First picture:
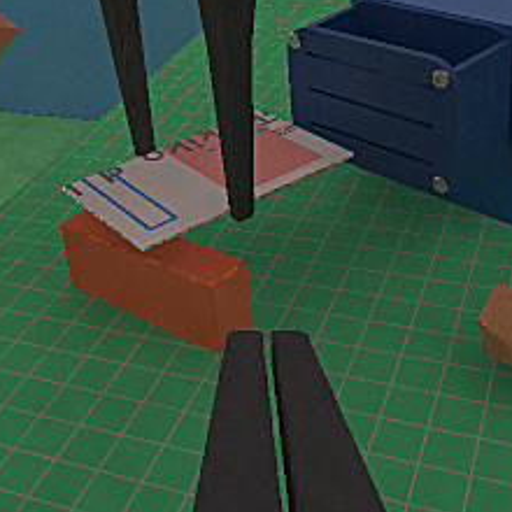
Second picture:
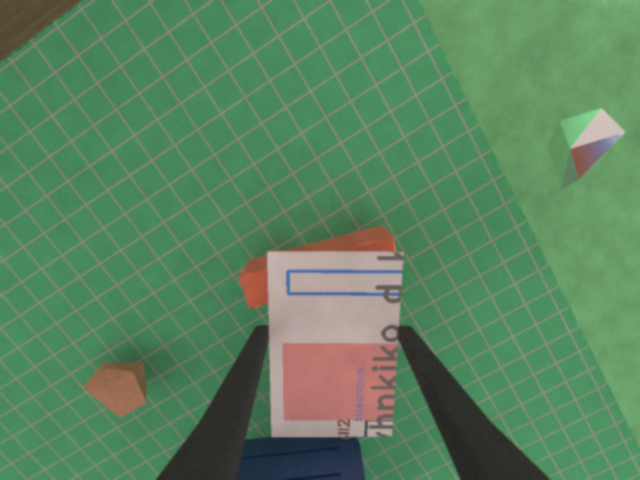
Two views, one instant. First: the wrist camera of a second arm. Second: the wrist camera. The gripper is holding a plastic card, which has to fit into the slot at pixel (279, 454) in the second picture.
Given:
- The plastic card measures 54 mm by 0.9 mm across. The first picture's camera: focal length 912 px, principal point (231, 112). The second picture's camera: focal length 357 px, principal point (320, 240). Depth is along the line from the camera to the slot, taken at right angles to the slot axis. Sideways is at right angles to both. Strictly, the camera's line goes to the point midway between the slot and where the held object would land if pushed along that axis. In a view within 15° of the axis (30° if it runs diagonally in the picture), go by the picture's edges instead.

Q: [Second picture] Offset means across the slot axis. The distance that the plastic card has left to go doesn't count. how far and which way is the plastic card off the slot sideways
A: 24.6 mm right
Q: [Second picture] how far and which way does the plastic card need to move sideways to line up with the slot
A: 24.6 mm left
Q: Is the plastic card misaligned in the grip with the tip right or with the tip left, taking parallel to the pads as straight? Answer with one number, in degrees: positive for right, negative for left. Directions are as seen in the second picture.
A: 0
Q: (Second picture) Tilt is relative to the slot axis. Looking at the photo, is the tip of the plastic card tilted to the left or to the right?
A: To the left.
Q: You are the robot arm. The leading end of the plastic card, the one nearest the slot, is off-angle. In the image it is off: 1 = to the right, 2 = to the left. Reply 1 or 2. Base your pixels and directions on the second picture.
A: 2
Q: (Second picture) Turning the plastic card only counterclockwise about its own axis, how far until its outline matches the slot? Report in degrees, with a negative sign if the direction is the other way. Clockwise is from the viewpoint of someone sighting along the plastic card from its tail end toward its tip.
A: -1
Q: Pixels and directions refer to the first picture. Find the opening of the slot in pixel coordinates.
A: (368, 142)
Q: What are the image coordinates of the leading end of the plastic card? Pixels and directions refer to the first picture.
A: (304, 131)
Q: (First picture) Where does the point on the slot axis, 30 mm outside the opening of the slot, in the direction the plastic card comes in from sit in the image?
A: (311, 175)
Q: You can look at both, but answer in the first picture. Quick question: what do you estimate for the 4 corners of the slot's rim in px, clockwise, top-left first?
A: (312, 121), (430, 161), (430, 165), (312, 124)
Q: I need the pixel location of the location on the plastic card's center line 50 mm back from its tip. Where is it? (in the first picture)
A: (191, 178)
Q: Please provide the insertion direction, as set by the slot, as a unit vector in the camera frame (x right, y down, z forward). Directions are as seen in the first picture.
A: [0.72, -0.35, 0.59]
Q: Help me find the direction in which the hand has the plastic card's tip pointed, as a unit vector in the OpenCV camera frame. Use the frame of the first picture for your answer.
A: [0.81, -0.31, 0.50]
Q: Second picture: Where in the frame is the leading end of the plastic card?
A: (331, 436)
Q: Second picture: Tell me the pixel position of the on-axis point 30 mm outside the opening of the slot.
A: (268, 396)
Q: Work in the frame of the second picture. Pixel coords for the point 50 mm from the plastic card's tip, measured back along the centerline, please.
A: (333, 334)
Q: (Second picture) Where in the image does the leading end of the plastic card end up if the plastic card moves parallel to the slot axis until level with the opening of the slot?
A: (333, 447)
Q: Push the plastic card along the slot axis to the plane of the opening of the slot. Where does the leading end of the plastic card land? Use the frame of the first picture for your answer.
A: (315, 125)
